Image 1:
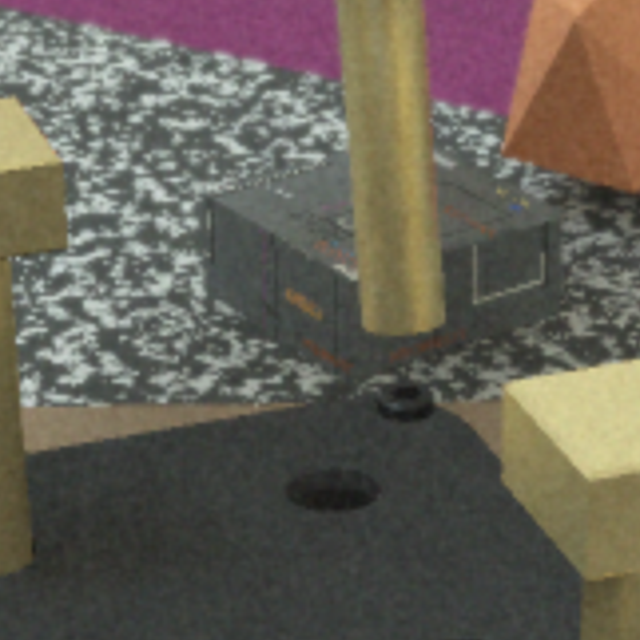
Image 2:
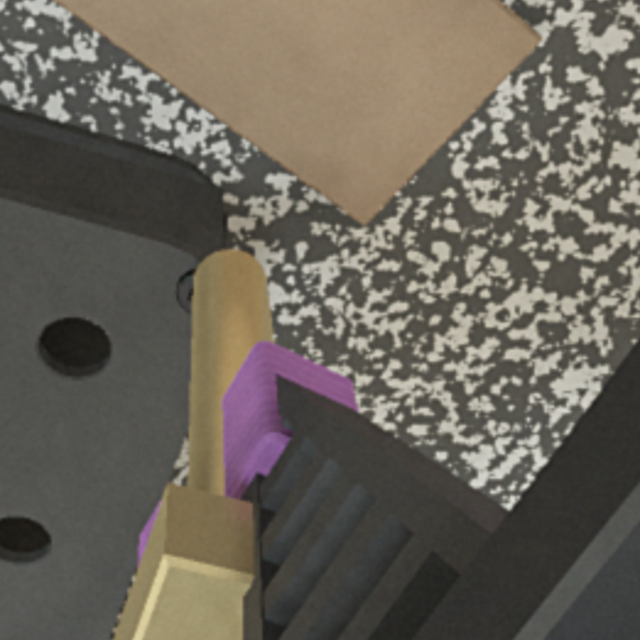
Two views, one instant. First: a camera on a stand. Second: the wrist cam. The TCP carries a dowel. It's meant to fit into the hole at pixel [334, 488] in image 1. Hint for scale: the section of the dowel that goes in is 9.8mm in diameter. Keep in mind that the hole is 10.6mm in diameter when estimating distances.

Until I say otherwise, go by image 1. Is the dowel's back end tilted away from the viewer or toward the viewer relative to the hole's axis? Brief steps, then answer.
If it were straight, the dowel would be seen about 64° from end-on
It's seen about 71° from end-on
Its back end leans 71 - 64 = 7° away from the viewer, so its tip points toward the viewer
So: Away
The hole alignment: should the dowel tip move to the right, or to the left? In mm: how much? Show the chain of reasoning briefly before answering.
Tip at (403,321), hole at (334,488)
Gap along the axis ≈ 8.0 mm
Pushed straight in, it lands at (403,382)
Its miss has a component of 70.7 px to the right
Scale that way ≈ 8.65 px/mm
Offset = 70.7 / 8.65 = 8.2 mm
So: 8.2 mm left
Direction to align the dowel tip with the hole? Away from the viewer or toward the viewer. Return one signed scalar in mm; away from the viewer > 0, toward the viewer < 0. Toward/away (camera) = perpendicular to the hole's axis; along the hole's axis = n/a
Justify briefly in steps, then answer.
Image 1: tip at (403,321), hole at (334,488)
Image 2: tip at (230,283), hole at (75,349)
Let g be the gap along the axis, d the offset away from image 1's camera, and s the offset to the right in image 1
s ≈ 8.2 mm
In image 1 it looks 19.6 mm out along the axis: 0.88 g + 0.48 d - 0.01 s = 19.6
In image 2 it looks -12.3 mm out along the axis: 0.58 g - 0.74 d + 0.33 s = -12.3
Solving: g = 7.9 mm, d = 26.5 mm
So: -26.5
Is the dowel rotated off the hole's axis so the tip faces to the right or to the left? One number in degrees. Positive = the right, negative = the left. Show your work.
Tip at (403,321)
30 mm back along its center line: (385,72)
If it were straight, that would be at (403,80)
The difference has a component of 17.6 px to the left
At about 8.85 px/mm, that's 17.6 / 8.85 = 2.0 mm
Its back end leans asin(2.0 / 30) = 4° that way, so its tip points to the right
So: 4
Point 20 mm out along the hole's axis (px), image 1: (331,327)
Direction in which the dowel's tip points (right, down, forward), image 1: [0.10, 0.90, 0.43]
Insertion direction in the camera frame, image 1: [0.04, 0.84, 0.53]
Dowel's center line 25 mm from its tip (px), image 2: (234,373)
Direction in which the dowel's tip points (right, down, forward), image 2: [-0.05, -0.45, 0.89]
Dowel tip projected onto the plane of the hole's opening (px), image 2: (230,253)
